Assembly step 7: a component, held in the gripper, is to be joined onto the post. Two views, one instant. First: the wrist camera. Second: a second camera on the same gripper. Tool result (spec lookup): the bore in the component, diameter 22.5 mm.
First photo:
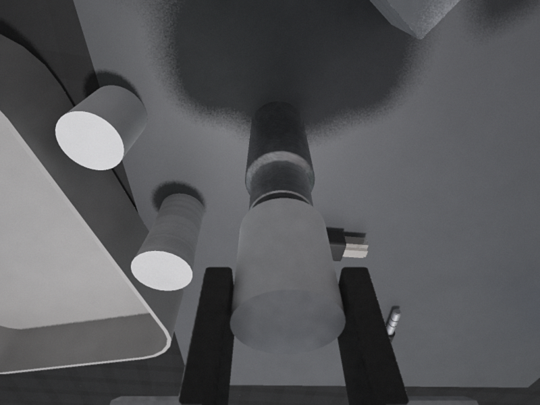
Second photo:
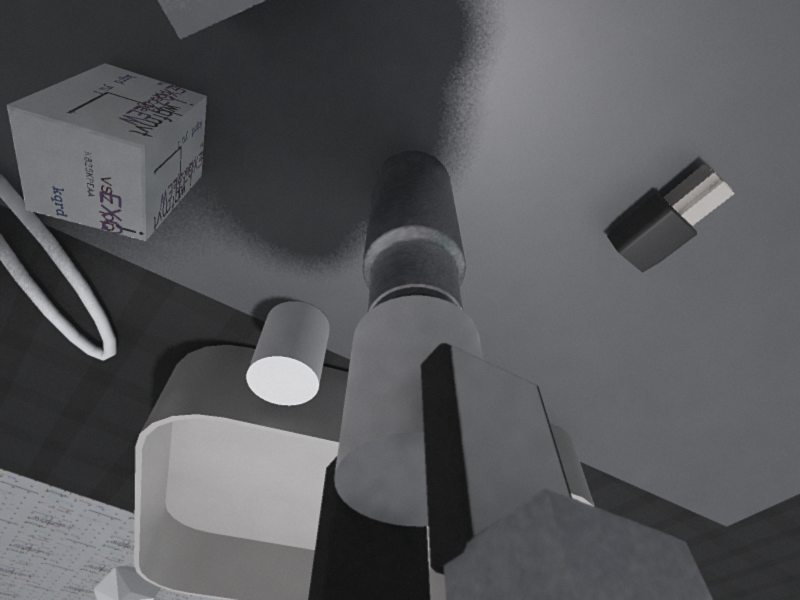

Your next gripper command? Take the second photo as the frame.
It's lined up and straight, so slide it straight on.
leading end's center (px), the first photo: (282, 231)
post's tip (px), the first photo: (281, 218)
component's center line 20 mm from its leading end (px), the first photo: (285, 284)
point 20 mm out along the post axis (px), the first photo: (283, 265)
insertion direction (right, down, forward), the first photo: [0.00, -0.61, 0.79]
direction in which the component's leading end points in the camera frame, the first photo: [0.00, -0.61, 0.79]
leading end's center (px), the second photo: (416, 344)
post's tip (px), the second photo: (415, 324)
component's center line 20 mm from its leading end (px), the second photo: (417, 422)
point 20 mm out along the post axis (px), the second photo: (417, 394)
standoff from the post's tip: 7 mm
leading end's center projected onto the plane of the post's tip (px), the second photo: (415, 324)
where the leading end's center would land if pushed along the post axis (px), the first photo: (282, 217)
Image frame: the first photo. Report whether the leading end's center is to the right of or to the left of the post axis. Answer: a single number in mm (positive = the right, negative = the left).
0
